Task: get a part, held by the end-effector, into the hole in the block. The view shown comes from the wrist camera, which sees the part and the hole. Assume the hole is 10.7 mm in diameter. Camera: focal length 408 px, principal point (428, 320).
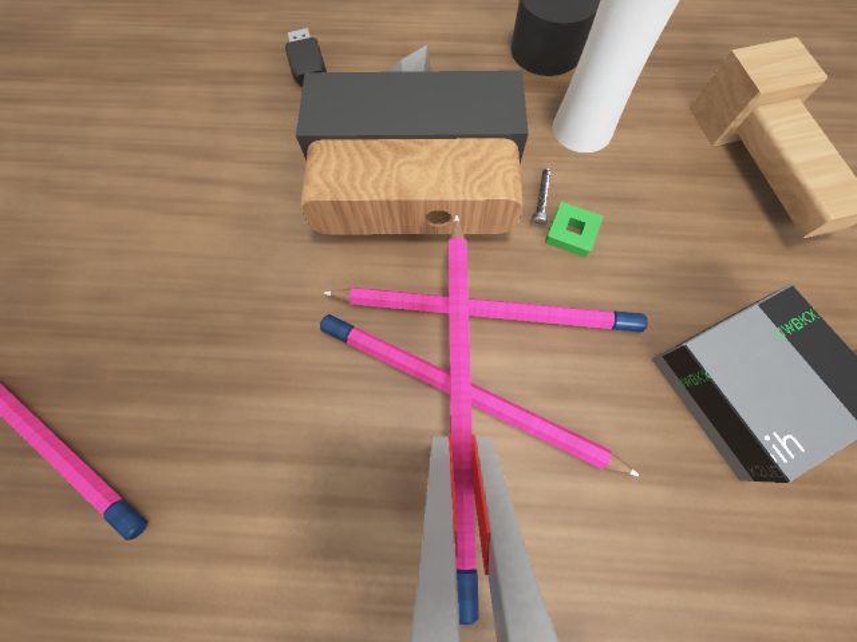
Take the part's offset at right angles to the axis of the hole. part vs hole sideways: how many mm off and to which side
8 mm, right
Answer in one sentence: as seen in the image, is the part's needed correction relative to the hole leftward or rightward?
Its needed correction is leftward.
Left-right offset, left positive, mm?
-8 mm
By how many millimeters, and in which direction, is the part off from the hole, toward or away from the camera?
7 mm toward the camera
